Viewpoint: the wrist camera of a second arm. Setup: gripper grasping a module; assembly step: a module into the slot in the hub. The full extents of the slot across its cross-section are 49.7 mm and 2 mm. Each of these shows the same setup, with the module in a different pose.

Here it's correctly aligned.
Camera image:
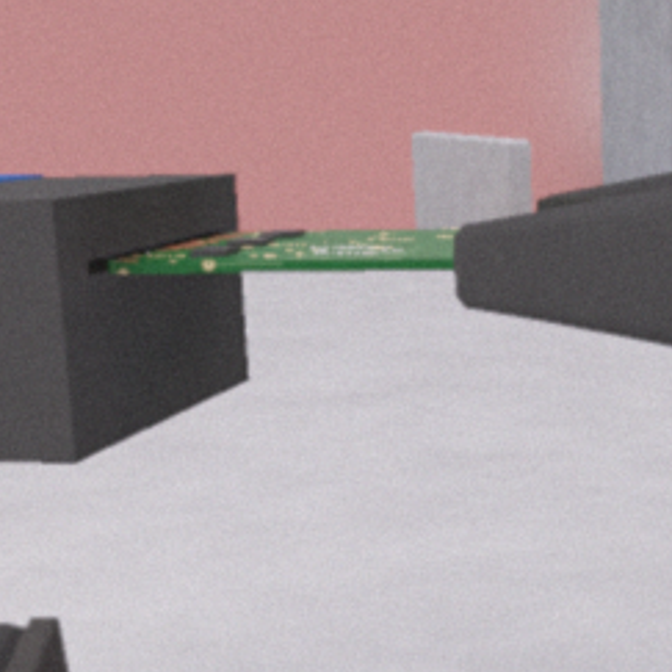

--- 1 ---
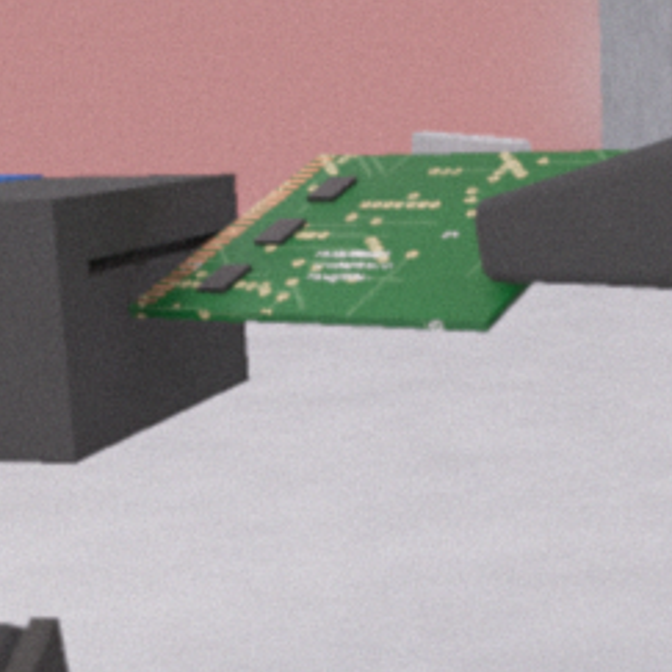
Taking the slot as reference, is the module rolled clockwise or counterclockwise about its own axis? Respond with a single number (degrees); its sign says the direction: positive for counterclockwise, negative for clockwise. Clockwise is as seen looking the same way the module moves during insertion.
22.9
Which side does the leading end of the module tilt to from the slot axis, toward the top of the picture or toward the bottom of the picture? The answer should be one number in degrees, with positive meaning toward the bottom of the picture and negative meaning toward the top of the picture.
-1.0
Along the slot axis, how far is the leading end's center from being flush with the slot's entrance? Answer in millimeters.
8.5 mm

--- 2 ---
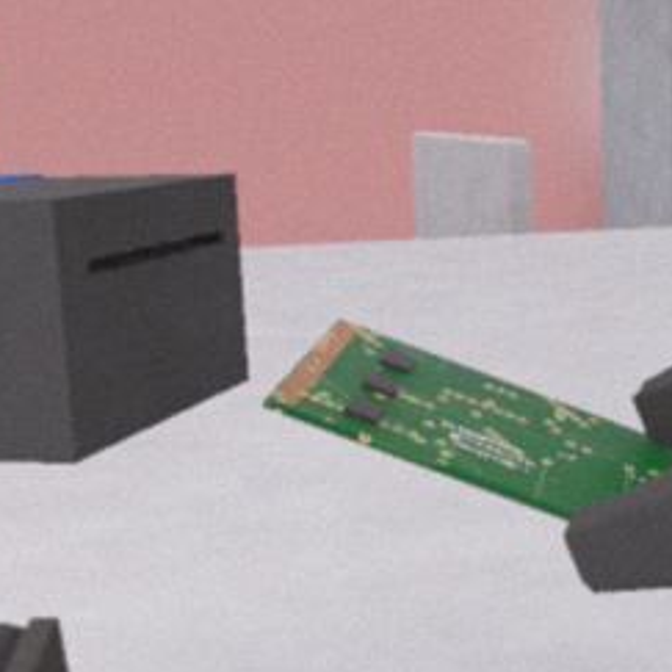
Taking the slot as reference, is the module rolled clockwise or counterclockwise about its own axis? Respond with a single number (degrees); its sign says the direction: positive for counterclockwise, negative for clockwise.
3.9
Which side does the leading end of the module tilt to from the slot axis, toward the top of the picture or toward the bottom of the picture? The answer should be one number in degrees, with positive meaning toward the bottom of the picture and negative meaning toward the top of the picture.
-20.9
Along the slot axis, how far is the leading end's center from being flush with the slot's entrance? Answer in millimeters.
21.5 mm

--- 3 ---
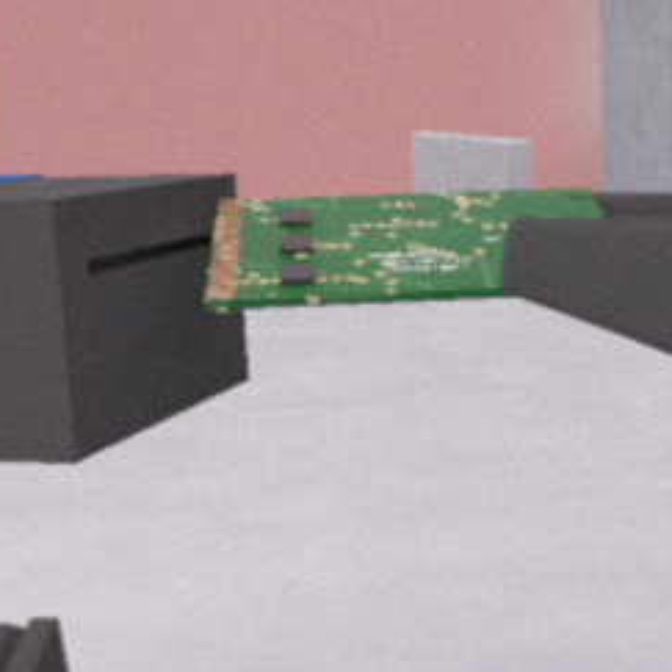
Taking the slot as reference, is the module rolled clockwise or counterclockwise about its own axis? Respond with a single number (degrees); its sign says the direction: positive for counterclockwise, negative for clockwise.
12.6
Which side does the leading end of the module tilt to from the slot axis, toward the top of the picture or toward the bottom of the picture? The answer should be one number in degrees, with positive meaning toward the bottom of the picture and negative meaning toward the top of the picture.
1.6
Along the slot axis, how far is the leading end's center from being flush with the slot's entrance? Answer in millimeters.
7.8 mm

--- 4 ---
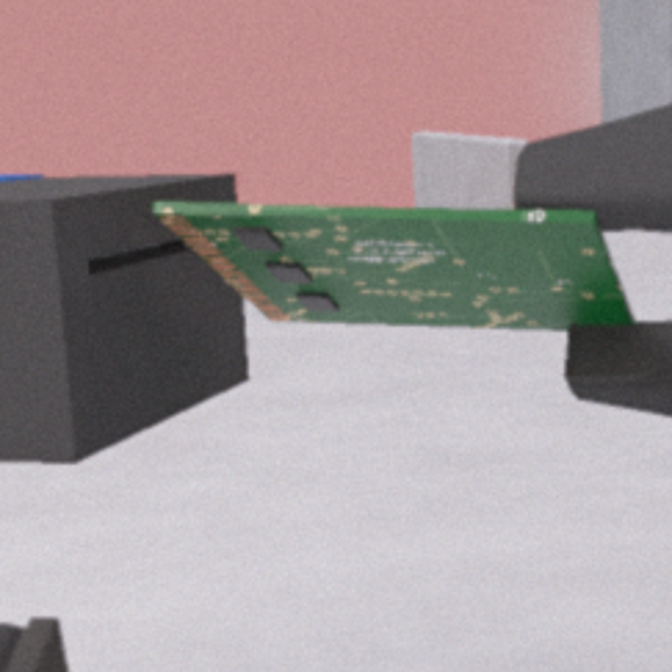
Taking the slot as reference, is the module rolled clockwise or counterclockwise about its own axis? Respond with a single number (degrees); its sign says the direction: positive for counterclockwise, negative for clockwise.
-25.3
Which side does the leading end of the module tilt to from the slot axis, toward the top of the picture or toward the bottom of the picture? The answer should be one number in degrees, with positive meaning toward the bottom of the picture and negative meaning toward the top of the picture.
-2.0
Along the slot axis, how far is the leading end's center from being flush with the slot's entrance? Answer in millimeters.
7.9 mm

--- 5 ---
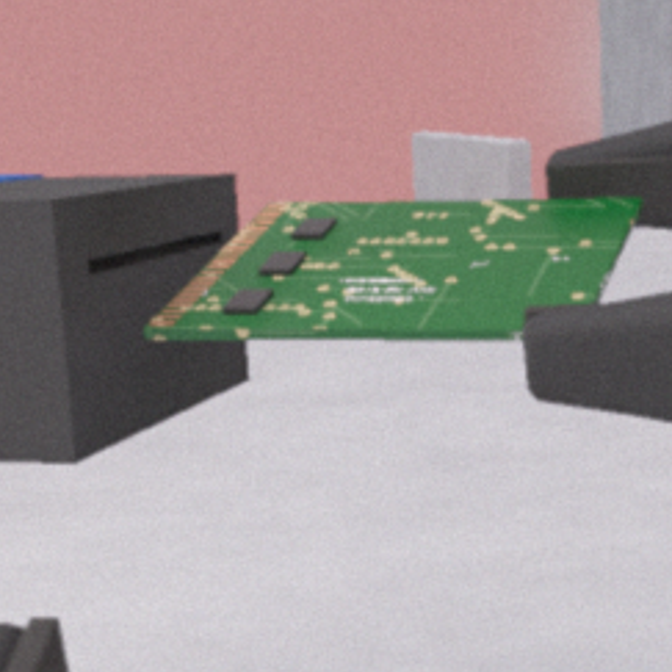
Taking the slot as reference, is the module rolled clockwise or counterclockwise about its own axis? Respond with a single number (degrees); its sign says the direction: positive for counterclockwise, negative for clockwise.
16.2
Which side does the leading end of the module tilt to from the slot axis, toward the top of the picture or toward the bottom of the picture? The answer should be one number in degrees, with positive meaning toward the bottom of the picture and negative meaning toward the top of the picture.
-0.2
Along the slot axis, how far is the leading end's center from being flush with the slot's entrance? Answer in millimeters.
8.2 mm
